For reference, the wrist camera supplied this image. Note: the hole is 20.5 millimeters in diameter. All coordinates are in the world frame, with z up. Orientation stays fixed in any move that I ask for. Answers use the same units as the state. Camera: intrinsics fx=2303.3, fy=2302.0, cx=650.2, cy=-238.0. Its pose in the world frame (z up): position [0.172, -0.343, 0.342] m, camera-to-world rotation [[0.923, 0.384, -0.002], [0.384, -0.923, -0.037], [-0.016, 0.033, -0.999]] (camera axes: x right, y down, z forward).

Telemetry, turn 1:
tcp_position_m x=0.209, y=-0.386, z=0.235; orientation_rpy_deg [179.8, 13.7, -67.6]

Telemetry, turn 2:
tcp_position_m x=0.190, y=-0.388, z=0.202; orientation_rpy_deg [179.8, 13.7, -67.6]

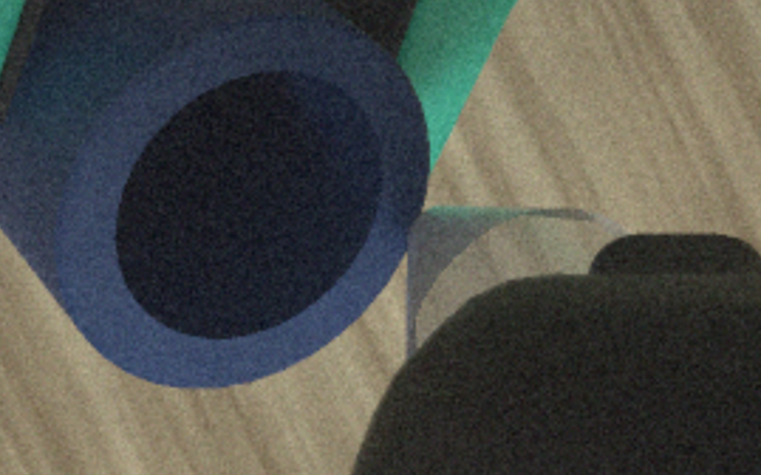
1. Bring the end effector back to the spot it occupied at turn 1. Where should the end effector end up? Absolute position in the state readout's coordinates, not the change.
x=0.209, y=-0.386, z=0.235

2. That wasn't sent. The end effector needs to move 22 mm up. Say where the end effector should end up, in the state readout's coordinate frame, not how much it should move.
x=0.190, y=-0.388, z=0.224

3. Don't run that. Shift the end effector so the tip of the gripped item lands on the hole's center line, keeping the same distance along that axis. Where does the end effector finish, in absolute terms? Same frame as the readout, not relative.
x=0.177, y=-0.389, z=0.212
